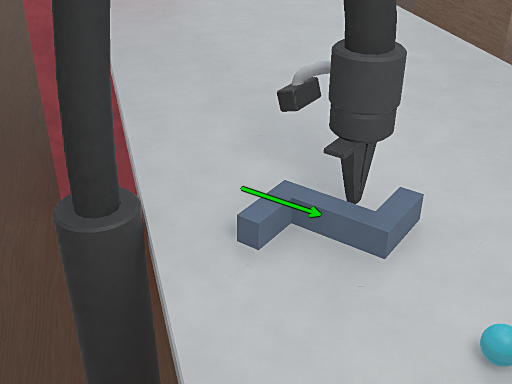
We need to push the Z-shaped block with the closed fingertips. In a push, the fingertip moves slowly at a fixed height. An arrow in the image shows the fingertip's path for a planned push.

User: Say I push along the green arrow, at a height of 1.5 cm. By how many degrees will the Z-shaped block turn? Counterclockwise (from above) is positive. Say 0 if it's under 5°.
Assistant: 0
